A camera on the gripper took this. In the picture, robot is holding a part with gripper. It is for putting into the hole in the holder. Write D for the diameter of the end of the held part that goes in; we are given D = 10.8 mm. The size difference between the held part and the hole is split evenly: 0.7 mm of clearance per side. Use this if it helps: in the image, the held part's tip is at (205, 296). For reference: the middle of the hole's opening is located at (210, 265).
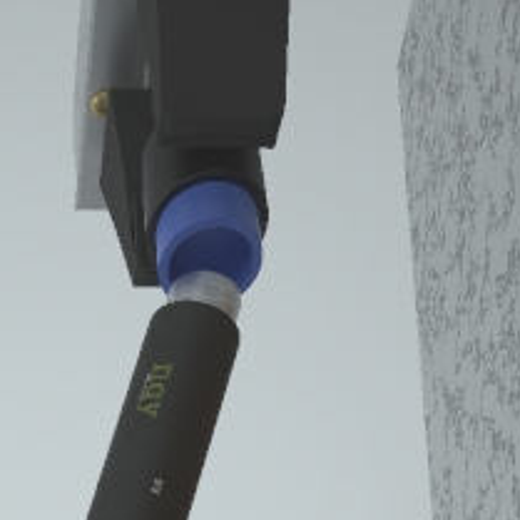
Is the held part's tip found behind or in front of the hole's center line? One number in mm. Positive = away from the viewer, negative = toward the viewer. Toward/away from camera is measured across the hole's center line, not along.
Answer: 1.6
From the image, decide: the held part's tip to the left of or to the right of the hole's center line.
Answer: Left
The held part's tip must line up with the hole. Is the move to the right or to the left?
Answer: Right
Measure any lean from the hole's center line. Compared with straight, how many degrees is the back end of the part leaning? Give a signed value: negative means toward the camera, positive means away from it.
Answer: +6°
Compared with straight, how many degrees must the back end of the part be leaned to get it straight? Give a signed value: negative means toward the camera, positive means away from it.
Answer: -6°
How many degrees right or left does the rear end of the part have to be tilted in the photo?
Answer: 19° right.
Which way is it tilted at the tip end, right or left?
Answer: right
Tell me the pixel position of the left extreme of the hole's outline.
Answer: (167, 275)
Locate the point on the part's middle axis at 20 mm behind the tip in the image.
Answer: (169, 414)
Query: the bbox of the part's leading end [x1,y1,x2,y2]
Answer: [171, 269, 240, 322]
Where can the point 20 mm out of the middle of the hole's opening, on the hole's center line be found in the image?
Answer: (220, 367)
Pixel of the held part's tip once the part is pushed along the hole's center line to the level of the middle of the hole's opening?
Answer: (203, 276)
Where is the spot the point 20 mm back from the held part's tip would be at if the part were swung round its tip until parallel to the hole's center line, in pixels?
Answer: (215, 400)
